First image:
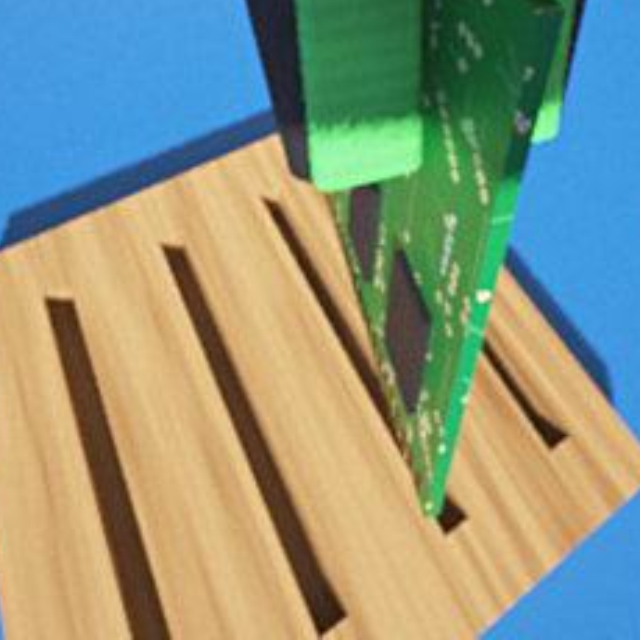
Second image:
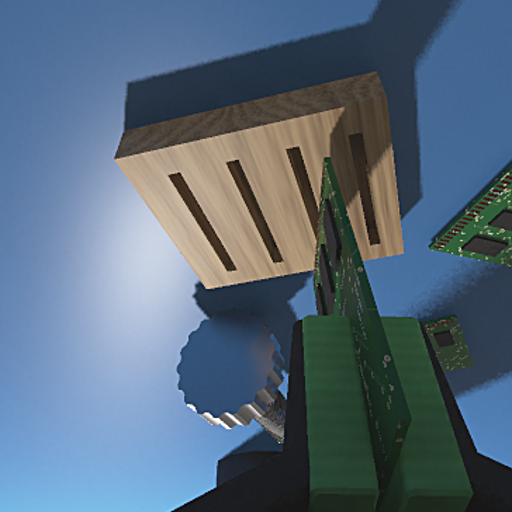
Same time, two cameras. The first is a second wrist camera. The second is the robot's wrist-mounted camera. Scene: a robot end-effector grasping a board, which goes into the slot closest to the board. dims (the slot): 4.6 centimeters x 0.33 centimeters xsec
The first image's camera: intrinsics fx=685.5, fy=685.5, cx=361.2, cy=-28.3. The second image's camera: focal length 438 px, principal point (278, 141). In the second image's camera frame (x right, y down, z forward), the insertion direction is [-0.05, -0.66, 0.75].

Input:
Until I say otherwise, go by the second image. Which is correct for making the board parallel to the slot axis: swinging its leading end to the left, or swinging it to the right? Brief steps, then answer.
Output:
Leading end at (320, 226)
50 mm back along its center line: (367, 435)
If it were straight, that would be at (354, 453)
The difference has a component of 15.4 px to the right
At about 5.84 px/mm, that's 15.4 / 5.84 = 2.6 mm
Its tail end leans asin(2.6 / 50) = 3° that way, so its leading end points to the left
Answer: right
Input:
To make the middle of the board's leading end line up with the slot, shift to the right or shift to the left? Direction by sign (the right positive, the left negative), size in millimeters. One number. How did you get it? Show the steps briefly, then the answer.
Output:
Leading end at (320, 226), slot at (311, 207)
Gap along the axis ≈ 6.2 mm
Pushed straight in, it lands at (317, 207)
Its miss has a component of 6.1 px to the right
Scale that way ≈ 3.67 px/mm
Offset = 6.1 / 3.67 = 1.7 mm
Answer: -1.7
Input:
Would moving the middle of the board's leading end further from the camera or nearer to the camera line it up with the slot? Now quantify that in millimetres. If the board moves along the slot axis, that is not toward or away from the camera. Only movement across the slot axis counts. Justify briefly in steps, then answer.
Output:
The second image: leading end at (320, 226), slot at (311, 207)
The first image: leading end at (365, 307), slot at (347, 330)
Let g be the gap along the axis, d the offset away from the second image's camera, and s the offset to the right in the second image
s ≈ 1.7 mm
In the second image it looks 5.2 mm out along the axis: 0.77 g + 0.63 d - 0.01 s = 5.2
In the first image it looks 2.8 mm out along the axis: 0.39 g - 0.77 d + 0.5 s = 2.8
Solving: g = 6.3 mm, d = 0.6 mm
Answer: nearer, 0.6 mm
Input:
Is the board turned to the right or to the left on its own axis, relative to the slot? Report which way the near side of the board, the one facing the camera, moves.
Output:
right
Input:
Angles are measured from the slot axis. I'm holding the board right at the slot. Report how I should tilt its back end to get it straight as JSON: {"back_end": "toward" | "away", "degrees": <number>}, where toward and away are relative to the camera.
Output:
{"back_end": "away", "degrees": 9}
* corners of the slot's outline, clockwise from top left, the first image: (258, 195), (279, 185), (469, 517), (444, 537)
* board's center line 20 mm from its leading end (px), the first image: (376, 193)
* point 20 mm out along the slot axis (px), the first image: (359, 250)
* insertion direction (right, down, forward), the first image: [-0.08, 0.77, 0.63]
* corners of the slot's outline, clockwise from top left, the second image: (285, 149), (299, 146), (331, 252), (321, 254)
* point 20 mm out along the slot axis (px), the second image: (320, 272)
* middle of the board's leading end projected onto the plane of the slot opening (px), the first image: (361, 330)
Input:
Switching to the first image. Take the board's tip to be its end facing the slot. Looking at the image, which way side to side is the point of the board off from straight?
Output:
Right
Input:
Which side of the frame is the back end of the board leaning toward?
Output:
Left
